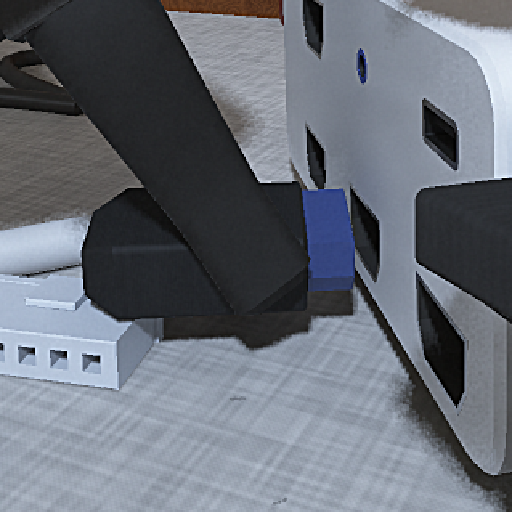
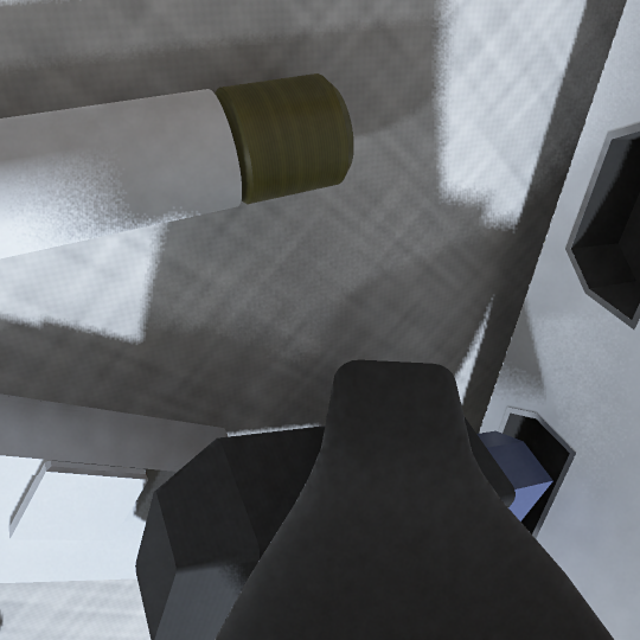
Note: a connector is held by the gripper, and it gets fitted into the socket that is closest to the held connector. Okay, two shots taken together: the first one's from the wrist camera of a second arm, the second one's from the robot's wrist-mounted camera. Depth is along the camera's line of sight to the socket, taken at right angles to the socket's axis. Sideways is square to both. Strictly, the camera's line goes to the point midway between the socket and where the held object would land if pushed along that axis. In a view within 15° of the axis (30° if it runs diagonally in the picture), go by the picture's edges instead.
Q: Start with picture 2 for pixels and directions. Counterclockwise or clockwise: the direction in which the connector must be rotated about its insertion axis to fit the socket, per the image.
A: counterclockwise
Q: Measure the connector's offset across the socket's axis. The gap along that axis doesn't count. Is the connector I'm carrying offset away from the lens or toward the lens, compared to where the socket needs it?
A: It's offset away from the lens.
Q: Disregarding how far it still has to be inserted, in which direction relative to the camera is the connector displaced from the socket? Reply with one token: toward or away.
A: away
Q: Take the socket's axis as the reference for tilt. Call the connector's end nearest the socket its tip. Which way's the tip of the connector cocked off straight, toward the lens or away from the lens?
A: Away
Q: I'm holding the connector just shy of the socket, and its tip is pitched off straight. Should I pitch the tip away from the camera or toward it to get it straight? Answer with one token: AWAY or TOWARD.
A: TOWARD
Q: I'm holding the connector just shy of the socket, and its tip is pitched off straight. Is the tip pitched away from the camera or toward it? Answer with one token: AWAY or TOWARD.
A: AWAY
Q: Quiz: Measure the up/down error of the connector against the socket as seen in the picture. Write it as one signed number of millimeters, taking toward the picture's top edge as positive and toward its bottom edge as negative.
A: -1 mm
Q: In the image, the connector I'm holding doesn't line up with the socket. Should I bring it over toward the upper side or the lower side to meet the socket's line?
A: upper
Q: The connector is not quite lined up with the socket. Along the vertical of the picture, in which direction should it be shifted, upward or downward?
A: Upward
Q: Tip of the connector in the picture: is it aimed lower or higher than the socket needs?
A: lower
